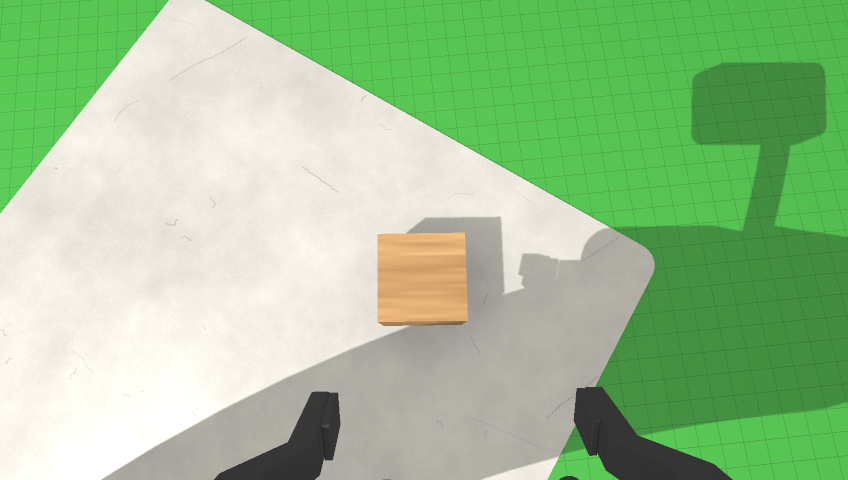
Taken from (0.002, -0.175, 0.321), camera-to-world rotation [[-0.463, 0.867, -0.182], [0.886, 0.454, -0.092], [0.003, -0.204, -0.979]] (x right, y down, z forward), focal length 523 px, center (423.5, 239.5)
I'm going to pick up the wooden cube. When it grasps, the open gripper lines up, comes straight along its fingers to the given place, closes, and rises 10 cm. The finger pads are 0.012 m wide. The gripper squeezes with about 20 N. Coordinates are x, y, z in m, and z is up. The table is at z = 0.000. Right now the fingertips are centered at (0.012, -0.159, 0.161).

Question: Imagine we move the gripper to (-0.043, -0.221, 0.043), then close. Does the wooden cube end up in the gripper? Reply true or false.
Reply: false
